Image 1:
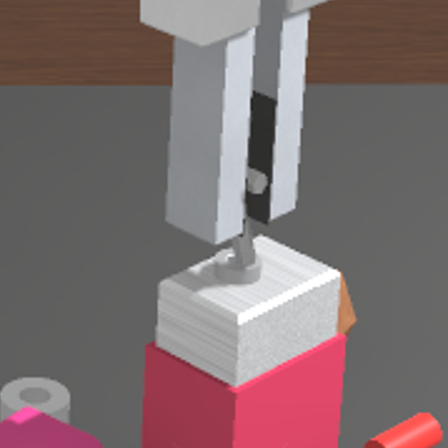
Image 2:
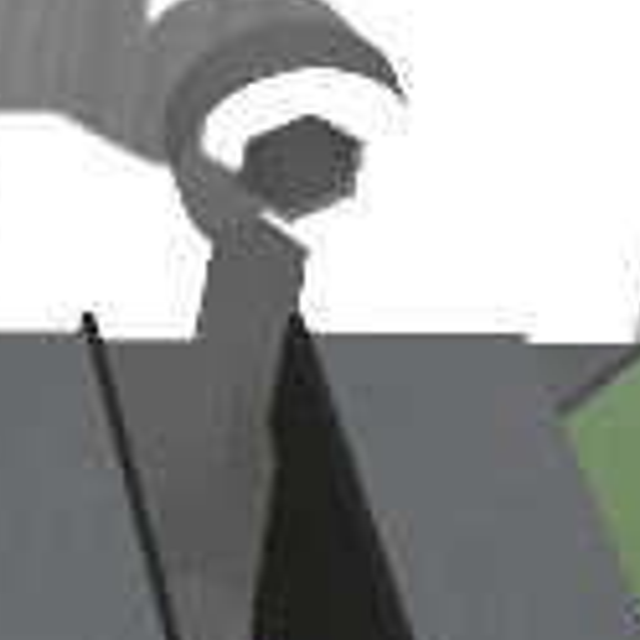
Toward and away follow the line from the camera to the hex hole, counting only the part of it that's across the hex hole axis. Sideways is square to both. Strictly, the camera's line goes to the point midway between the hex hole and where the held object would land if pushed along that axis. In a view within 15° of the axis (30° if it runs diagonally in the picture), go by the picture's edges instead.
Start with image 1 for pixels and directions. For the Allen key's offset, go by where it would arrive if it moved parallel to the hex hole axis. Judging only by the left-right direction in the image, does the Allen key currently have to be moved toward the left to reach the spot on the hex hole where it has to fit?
Yes
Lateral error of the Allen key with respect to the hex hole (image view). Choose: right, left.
Right
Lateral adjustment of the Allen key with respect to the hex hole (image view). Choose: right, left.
Left
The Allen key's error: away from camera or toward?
Toward the camera.
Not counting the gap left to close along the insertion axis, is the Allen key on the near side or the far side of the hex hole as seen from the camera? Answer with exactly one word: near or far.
near
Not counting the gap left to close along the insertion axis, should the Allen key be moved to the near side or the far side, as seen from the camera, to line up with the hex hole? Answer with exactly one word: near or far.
far
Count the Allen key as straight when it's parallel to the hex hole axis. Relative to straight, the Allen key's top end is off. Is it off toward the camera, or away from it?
toward
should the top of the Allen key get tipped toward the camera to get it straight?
no
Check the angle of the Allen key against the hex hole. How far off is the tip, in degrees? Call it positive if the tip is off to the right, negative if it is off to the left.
+11°
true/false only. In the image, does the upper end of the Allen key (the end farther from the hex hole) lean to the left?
true
